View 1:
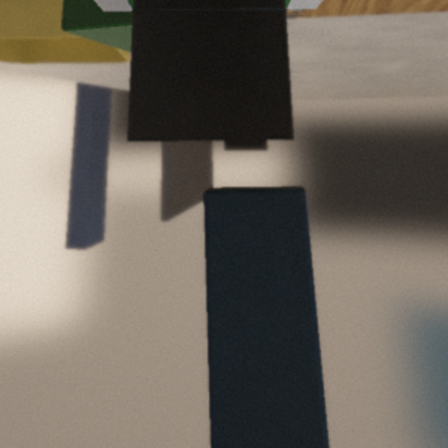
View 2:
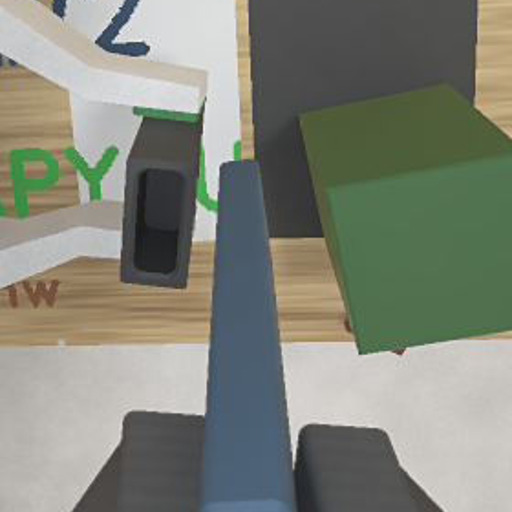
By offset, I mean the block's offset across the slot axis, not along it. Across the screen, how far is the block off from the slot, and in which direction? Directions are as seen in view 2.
16.2 mm to the right
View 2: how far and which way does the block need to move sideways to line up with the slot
16.2 mm left
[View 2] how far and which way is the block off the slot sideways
16.2 mm right
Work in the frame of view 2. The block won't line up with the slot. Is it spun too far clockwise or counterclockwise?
It's spun 13.1° too far counterclockwise.
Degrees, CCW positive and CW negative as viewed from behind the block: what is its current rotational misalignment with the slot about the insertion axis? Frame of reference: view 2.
13.1°
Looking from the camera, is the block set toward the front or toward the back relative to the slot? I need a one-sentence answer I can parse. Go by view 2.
It is set toward the front.
